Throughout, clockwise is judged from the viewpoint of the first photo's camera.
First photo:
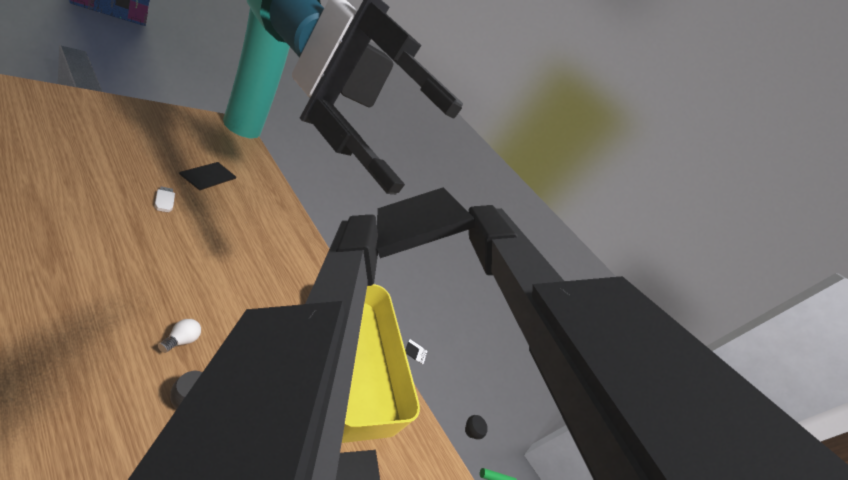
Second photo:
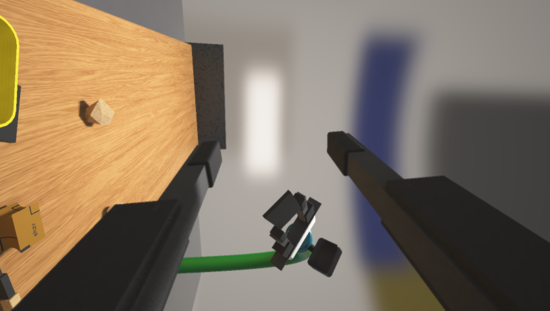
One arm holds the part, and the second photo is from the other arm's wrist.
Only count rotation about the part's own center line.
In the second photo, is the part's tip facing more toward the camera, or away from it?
Toward
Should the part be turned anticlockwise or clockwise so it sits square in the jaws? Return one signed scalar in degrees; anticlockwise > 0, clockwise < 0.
-13
